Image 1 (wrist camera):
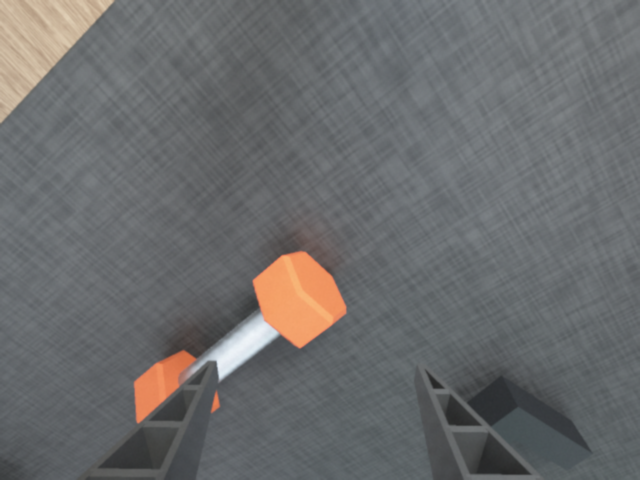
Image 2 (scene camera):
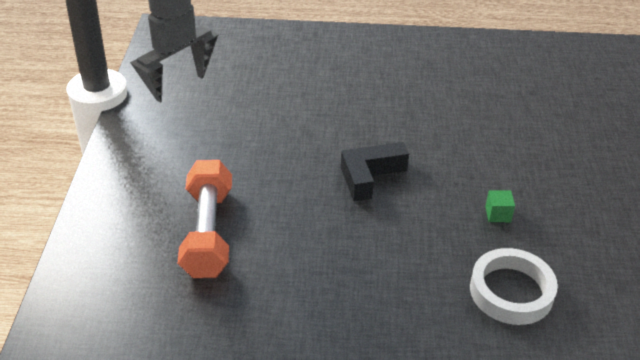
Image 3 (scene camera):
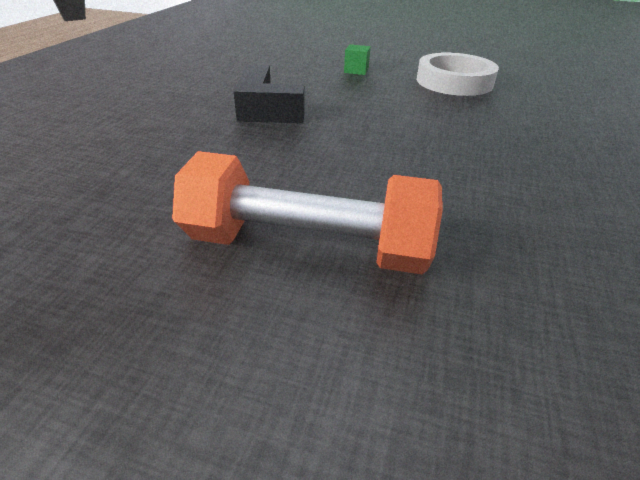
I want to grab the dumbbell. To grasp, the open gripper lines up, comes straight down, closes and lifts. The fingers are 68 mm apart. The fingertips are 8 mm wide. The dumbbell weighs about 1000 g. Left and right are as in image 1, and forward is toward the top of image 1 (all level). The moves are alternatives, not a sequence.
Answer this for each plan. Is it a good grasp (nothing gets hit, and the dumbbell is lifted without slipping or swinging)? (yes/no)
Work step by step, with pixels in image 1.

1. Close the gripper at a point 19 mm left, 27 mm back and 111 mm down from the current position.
Open fingertips: (234, 270) and (343, 272)
Their height above the table: 37 mm
Way in: clear.
The fingers overlap it by 12 mm from their tips.
They meet a corner or a slope.
That's too steep for friction to hold.
Answer: no

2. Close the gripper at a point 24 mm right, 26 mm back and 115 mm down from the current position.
Open fingertips: (303, 265) and (411, 267)
Their height above the table: 33 mm
Way in: a finger hits the dumbbell at (298, 279).
Answer: no

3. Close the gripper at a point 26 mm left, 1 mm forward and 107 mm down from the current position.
Open fingertips: (216, 232) and (333, 234)
Their height above the table: 41 mm
Way in: clear.
Between the pads: nothing. They close 25 mm to the side of it.
Answer: no

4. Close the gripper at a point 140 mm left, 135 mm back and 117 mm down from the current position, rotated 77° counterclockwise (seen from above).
Open fingertips: (132, 419) and (136, 355)
Their height above the table: 31 mm
Way in: clear.
The fingers overlap it by 7 mm from their tips.
They meet a corner or a slope.
That's too steep for friction to hold.
Answer: no

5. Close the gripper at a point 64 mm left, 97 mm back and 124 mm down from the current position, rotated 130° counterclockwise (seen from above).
Open fingertips: (197, 315) and (263, 372)
Their height above the table: 25 mm
Way in: clear.
The fingers overlap it by 14 mm from their tips.
Width at the pads: 24 mm
Once gripped, the pads press on it head-on.
Weight: about 1000 g
Center of mass: (234, 349), 1 mm horizontally from the middle of where it's gripped
The pads can hold that.
Answer: yes

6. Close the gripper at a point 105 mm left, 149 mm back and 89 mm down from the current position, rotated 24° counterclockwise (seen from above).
Open fingertips: (130, 447) and (212, 422)
Their height above the table: 59 mm
Way in: clear.
Between the pads: nothing. They close 6 mm short of it.
Answer: no
